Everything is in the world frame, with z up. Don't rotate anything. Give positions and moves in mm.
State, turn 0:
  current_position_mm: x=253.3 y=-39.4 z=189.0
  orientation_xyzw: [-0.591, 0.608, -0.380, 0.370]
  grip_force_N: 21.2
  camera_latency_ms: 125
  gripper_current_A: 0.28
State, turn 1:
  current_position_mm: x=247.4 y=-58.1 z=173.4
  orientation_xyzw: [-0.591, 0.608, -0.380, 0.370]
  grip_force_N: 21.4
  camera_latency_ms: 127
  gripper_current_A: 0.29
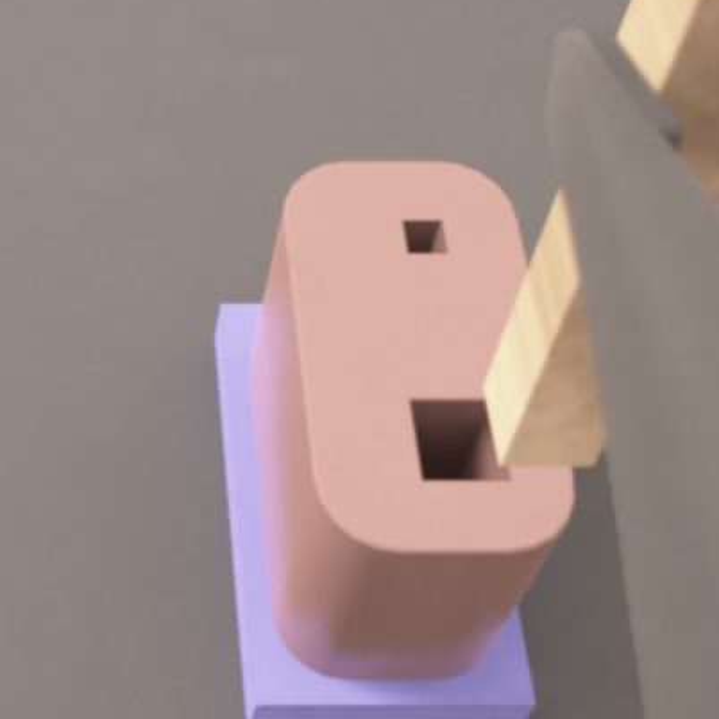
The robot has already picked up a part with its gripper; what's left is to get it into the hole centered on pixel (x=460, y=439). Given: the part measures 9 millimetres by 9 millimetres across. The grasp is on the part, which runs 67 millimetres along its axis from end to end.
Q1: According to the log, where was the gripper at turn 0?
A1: x=253.3 y=-39.4 z=189.0
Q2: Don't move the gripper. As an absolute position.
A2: x=247.4 y=-58.1 z=173.4
